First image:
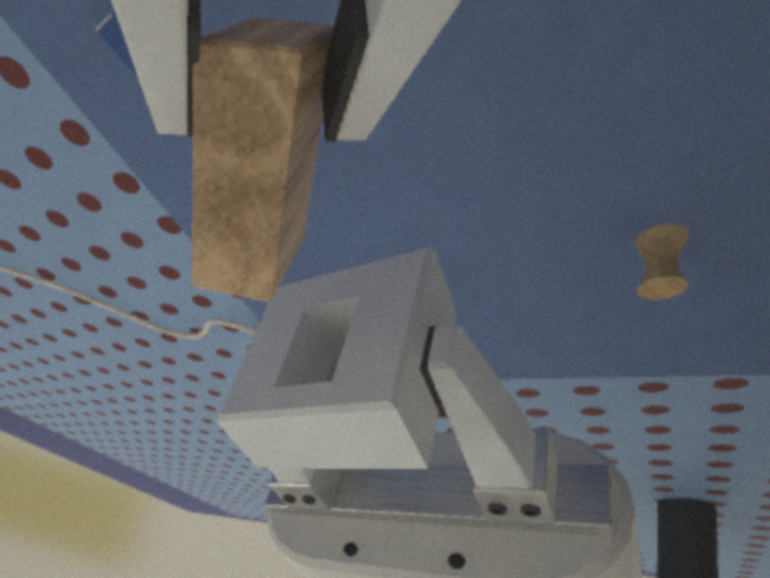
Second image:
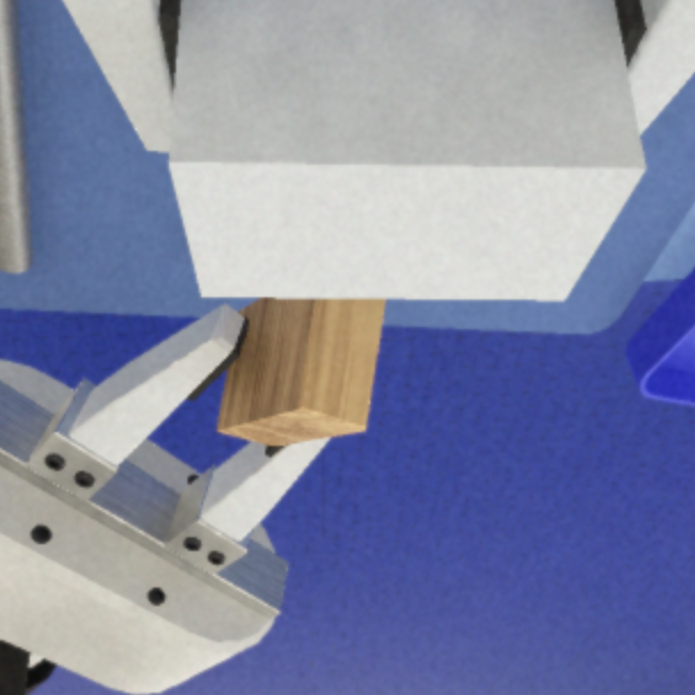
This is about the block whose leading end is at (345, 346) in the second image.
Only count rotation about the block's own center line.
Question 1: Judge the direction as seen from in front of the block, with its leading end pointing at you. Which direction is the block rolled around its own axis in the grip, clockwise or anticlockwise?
Anticlockwise
